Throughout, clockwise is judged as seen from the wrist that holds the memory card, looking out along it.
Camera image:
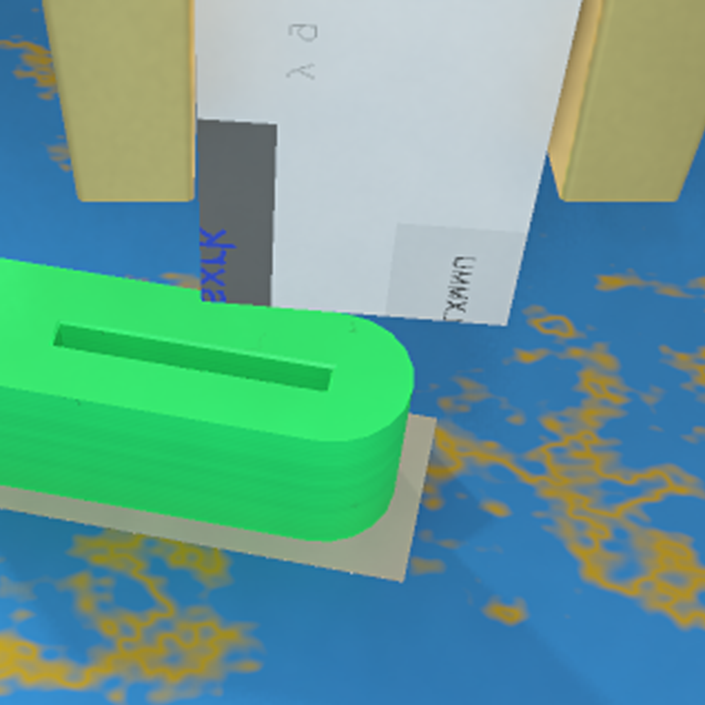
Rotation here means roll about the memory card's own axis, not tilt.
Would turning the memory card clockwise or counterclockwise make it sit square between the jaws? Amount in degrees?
Counterclockwise, 7.0°
